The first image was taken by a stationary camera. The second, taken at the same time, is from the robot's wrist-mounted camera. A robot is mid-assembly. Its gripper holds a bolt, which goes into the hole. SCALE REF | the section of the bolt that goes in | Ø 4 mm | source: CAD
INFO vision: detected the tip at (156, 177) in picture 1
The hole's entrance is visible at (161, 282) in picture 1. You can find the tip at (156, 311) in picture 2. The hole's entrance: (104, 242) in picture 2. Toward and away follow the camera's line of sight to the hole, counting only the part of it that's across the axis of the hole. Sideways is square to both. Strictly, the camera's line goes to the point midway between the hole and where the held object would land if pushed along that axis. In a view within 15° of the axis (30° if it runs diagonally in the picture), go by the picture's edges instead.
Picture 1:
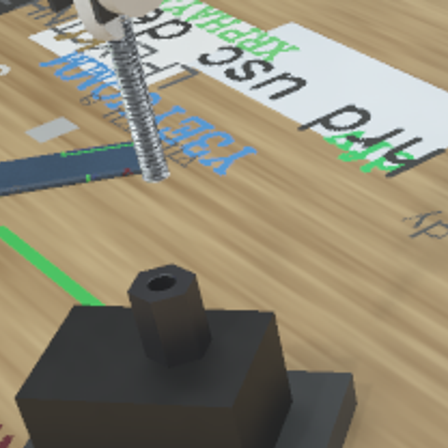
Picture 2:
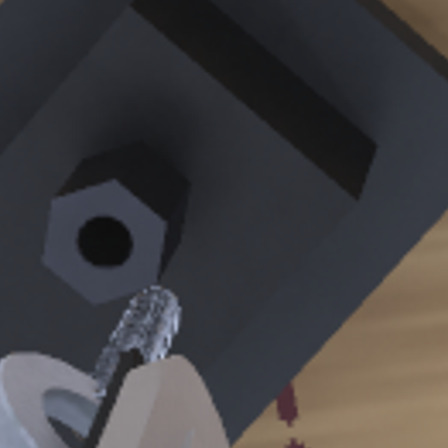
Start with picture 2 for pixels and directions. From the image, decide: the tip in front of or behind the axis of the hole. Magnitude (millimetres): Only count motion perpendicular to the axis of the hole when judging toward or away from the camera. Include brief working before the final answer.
Picture 2: tip at (156, 311), hole at (104, 242)
Picture 1: tip at (156, 177), hole at (161, 282)
Let g be the gap along the axis, d the offset away from picture 2's camera, and s the offset to the right in picture 2
s ≈ 6.3 mm
In picture 2 it looks 2.2 mm out along the axis: 0.34 g + 0.94 d - 0.04 s = 2.2
In picture 1 it looks 14.6 mm out along the axis: 0.86 g + 0.15 d - 0.5 s = 14.6
Solving: g = 21.5 mm, d = -5.2 mm
So: 5.2 mm in front
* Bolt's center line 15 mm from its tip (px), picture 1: (130, 76)
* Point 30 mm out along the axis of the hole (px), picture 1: (112, 104)
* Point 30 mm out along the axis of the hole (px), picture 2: (27, 361)
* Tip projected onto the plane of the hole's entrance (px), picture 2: (199, 230)
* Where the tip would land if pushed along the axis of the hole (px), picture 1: (188, 302)
